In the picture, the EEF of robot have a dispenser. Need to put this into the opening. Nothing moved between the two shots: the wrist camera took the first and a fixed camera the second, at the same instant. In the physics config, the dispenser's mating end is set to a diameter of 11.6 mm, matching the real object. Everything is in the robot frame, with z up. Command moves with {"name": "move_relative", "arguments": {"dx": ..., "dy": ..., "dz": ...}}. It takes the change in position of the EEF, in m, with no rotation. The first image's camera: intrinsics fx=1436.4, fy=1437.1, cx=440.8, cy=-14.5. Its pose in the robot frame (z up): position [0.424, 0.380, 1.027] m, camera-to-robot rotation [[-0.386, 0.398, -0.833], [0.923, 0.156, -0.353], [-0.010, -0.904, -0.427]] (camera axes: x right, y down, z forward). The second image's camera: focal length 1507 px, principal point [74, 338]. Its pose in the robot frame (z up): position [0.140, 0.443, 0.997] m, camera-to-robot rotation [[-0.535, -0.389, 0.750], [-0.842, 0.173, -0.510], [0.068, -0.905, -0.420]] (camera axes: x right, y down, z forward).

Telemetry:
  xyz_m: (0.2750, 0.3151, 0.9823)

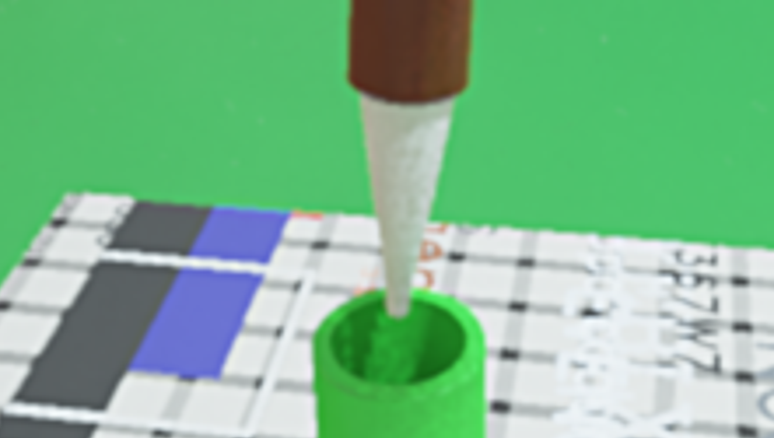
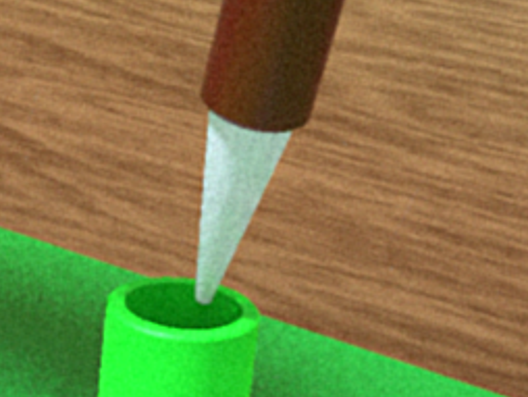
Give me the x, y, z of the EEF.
(0.2750, 0.3151, 0.9823)
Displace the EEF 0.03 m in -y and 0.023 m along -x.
{"name": "move_relative", "arguments": {"dx": -0.0230, "dy": -0.0300, "dz": 0.0000}}
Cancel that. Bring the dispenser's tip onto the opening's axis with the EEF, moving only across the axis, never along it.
{"name": "move_relative", "arguments": {"dx": 0.0026, "dy": 0.0013, "dz": 0.0000}}
